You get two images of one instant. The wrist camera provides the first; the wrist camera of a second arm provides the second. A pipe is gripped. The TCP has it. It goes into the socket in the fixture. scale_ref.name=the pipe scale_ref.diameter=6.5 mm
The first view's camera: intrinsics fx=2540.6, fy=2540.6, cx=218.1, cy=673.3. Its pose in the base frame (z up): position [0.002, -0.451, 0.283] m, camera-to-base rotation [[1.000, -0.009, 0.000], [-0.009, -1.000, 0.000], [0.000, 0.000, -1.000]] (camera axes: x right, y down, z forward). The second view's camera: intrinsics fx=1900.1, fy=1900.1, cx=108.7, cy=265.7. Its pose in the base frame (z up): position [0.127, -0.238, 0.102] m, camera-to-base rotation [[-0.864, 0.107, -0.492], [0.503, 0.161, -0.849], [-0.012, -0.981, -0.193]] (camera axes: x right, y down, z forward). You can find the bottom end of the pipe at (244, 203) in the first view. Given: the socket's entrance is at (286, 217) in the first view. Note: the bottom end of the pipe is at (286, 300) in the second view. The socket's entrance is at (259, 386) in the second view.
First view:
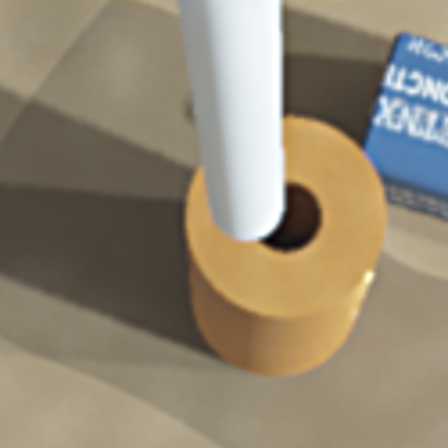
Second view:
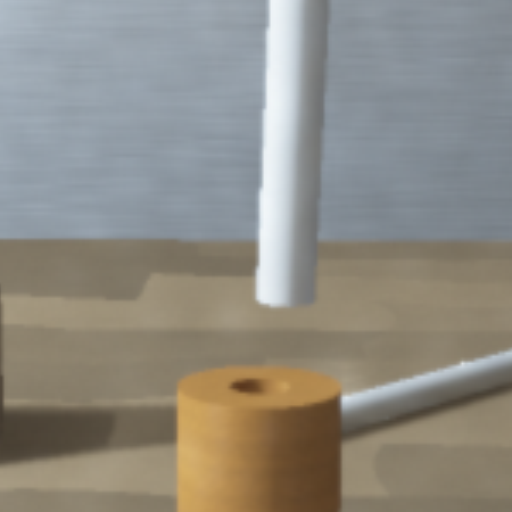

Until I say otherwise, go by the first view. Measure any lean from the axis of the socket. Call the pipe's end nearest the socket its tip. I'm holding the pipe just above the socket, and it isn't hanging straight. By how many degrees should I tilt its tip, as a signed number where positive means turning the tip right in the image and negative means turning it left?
-1.6°
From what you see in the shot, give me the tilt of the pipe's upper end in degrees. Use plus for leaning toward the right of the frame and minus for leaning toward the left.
-1.6°
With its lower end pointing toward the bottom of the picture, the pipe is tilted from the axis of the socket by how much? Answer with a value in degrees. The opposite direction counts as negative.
1.6
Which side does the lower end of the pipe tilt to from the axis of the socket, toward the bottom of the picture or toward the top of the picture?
Down
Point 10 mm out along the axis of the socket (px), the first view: (289, 196)
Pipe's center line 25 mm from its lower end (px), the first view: (239, 136)
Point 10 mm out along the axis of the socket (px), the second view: (259, 299)
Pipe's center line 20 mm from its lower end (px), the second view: (294, 124)
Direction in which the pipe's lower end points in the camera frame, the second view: [-0.03, 0.98, 0.20]
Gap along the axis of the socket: 9.4 mm
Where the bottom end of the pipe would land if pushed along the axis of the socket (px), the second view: (285, 380)
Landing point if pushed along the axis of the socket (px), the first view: (243, 222)
